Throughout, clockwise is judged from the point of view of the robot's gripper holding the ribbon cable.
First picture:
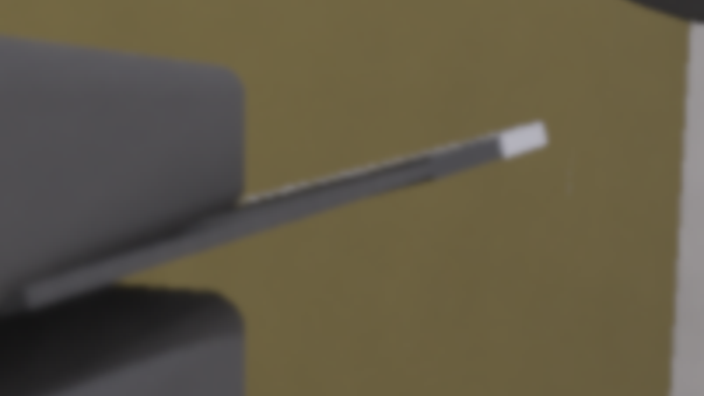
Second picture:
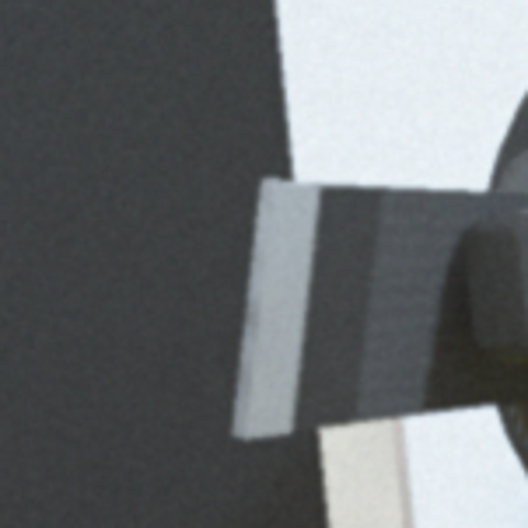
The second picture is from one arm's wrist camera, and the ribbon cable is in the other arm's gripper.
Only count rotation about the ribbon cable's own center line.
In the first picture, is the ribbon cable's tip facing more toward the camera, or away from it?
away

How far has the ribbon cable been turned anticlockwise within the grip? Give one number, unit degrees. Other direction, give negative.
16

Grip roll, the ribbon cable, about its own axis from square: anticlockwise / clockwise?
anticlockwise
